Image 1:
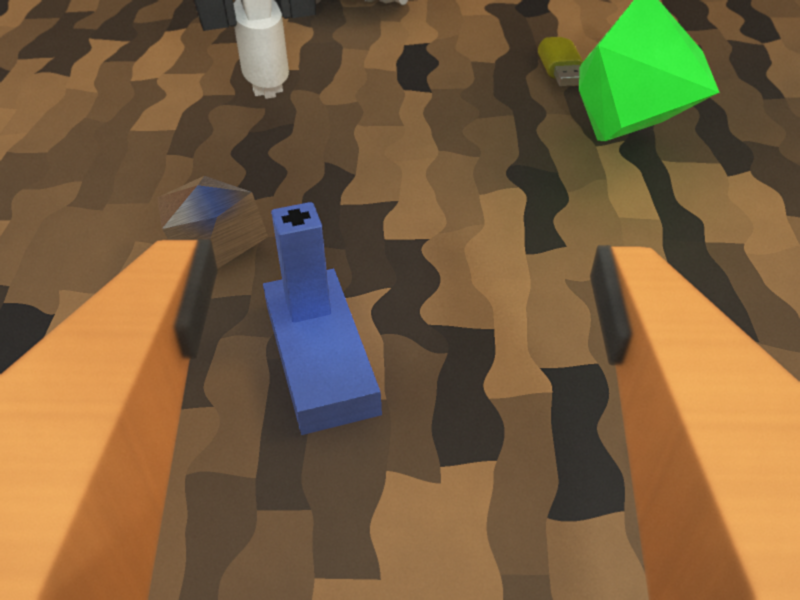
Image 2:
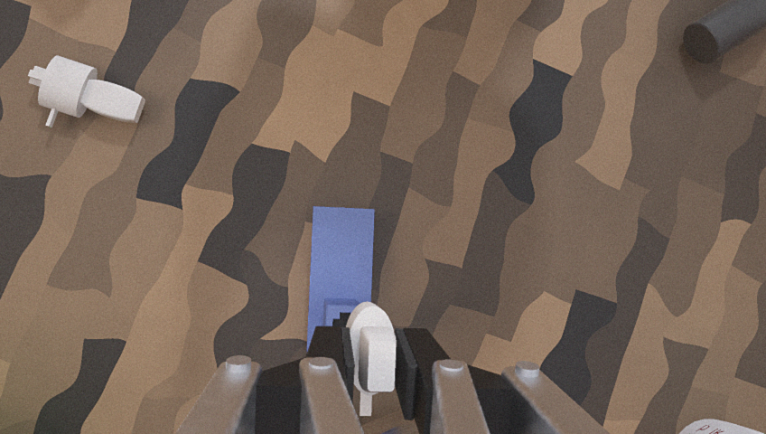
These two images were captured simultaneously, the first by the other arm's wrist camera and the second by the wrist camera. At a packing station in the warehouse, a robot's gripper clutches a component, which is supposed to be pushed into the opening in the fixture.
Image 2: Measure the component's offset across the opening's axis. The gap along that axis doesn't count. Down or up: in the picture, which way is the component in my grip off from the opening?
up
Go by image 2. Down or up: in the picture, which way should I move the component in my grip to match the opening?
down
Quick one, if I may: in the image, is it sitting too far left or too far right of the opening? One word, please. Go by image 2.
right
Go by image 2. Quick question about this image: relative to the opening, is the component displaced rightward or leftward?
It's displaced rightward.
